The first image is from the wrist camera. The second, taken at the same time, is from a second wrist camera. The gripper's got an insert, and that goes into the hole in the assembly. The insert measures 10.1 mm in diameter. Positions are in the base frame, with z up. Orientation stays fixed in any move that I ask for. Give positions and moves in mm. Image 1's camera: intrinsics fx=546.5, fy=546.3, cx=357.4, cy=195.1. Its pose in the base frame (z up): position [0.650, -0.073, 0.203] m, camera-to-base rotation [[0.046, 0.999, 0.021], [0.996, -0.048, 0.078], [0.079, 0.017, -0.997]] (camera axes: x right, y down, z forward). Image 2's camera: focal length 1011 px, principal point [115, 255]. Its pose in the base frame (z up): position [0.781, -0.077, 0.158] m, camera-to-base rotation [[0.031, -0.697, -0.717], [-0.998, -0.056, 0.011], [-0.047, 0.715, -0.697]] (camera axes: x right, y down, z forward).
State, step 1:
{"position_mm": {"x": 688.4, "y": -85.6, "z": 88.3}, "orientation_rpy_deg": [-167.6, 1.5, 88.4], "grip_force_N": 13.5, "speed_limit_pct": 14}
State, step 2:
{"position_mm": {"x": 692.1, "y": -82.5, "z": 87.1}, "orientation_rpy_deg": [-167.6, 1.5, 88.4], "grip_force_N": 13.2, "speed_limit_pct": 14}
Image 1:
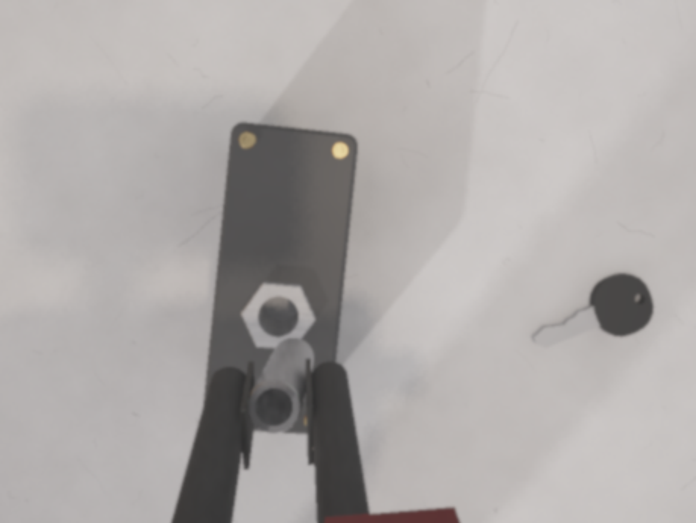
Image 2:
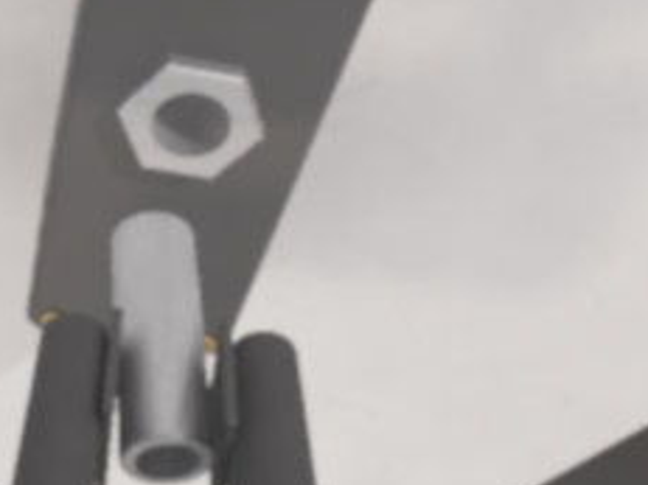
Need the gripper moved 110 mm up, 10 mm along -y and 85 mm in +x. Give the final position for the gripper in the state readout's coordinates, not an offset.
{"x": 777.1, "y": -92.5, "z": 197.1}
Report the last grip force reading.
13.2 N
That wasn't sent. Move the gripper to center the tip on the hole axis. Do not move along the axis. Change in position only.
{"x": -3.8, "y": -5.3, "z": 0.0}
